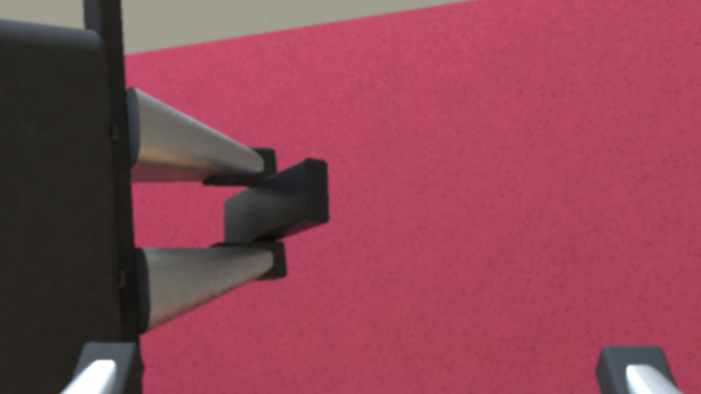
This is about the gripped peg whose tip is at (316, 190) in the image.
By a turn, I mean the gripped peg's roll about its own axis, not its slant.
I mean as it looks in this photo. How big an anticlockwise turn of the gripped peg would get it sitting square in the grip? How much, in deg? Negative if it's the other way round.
5
